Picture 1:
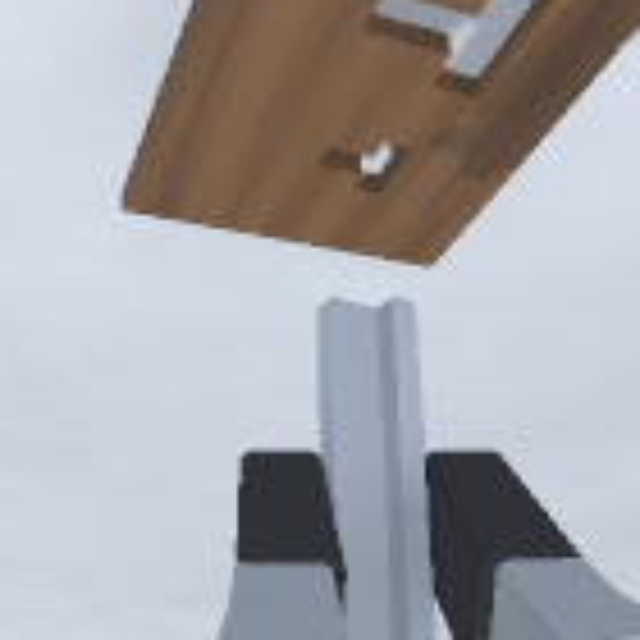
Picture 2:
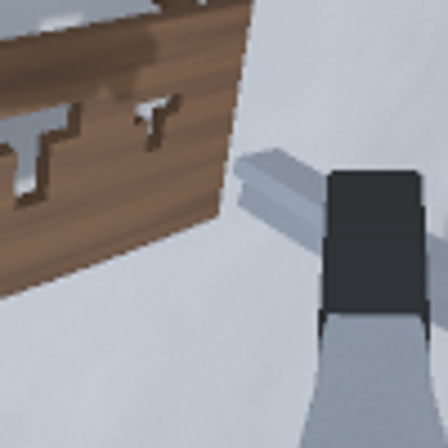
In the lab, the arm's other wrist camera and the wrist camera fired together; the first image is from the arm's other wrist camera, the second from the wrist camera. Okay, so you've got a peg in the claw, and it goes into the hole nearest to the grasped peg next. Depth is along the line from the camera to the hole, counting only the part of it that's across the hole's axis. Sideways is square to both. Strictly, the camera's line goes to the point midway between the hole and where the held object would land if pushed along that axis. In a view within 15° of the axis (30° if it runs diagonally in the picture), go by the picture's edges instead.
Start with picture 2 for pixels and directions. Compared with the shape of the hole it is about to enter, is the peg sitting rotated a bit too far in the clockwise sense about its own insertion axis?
Yes

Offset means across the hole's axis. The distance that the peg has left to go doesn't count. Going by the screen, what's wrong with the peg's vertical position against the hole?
It's high

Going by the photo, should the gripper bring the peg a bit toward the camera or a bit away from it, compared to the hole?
A bit toward the camera, 2 mm.

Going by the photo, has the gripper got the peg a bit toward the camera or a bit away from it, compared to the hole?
A bit away from the camera, 2 mm.

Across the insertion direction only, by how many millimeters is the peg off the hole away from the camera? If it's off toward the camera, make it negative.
+2 mm
